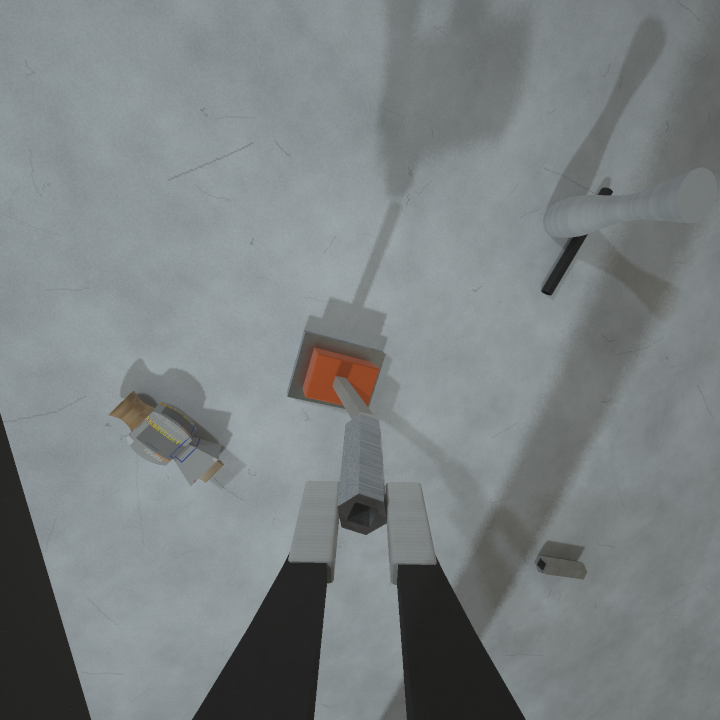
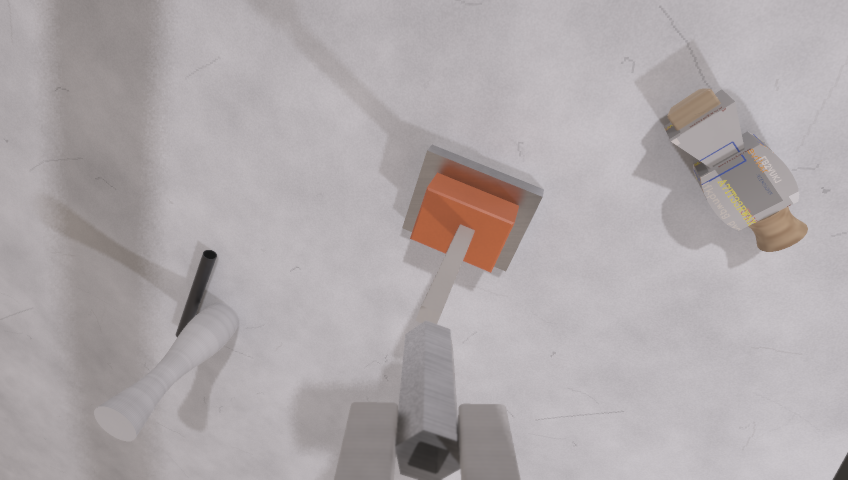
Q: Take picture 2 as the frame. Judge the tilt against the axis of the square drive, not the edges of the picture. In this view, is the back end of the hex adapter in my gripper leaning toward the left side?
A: No

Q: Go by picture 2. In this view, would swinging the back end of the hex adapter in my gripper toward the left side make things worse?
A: No

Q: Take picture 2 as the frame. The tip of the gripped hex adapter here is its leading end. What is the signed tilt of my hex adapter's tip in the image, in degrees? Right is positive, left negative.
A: -12°

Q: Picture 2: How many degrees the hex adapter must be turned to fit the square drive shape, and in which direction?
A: 4° counterclockwise

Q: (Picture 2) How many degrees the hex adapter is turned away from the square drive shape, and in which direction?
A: 4° clockwise

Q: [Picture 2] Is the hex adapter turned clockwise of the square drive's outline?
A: Yes.

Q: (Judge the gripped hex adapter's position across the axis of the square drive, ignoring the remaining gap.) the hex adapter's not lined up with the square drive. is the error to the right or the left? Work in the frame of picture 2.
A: to the right

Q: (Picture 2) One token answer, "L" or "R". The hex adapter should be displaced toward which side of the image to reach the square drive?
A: L

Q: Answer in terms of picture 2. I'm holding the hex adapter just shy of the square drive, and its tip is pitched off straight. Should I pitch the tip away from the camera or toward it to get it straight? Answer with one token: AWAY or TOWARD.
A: TOWARD
